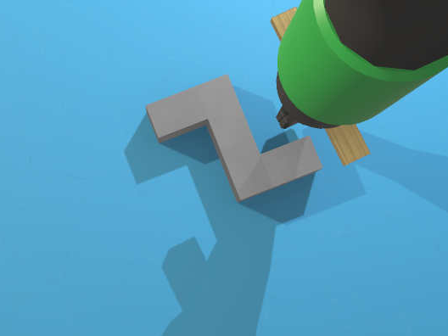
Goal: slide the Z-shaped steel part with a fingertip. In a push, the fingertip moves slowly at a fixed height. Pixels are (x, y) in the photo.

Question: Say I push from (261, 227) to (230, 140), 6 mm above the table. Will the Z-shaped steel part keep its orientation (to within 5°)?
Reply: Yes.
